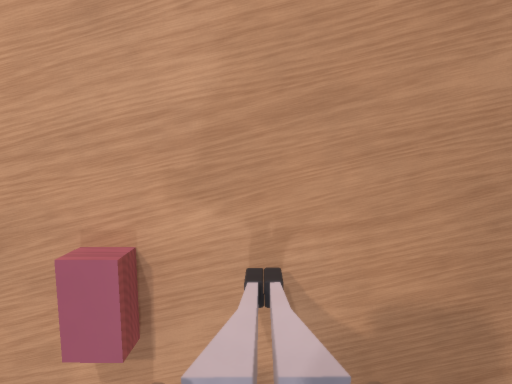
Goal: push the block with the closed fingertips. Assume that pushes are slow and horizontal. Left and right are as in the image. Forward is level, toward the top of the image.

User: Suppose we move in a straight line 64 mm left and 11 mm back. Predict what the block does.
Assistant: It slides along with almost no turn.

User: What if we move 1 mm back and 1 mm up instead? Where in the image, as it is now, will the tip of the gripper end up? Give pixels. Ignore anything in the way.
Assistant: (263, 282)

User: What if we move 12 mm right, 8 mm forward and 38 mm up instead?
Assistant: (304, 303)

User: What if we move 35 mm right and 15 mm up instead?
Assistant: (358, 296)
